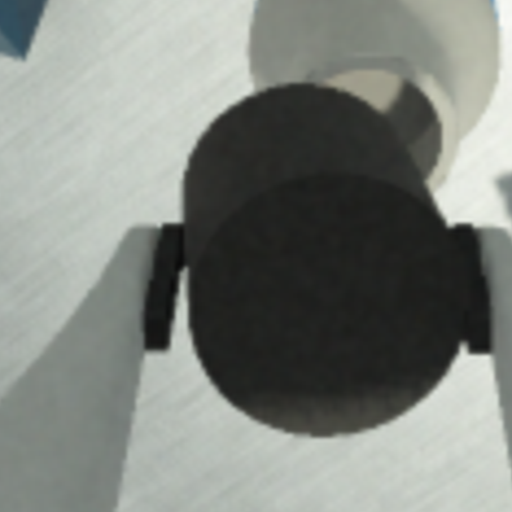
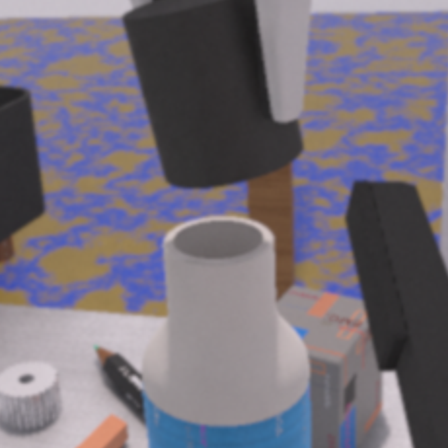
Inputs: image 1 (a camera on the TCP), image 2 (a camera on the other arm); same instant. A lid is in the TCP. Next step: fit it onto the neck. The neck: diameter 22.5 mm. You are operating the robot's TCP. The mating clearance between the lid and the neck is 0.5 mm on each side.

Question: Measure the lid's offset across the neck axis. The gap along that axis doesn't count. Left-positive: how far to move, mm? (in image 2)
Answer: 4 mm
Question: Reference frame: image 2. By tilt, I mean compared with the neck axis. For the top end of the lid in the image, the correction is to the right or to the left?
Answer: right
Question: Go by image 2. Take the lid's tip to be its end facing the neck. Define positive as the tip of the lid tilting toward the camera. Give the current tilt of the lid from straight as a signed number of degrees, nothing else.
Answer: 4
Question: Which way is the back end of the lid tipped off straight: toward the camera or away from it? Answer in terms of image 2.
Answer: The back end is tipped away from the camera.
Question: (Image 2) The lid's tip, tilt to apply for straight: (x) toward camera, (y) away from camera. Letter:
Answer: y
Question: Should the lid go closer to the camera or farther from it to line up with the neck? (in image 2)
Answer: Farther
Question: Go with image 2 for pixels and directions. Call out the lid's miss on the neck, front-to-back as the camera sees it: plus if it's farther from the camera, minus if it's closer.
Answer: -6 mm
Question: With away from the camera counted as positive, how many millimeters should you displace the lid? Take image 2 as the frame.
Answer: 6 mm
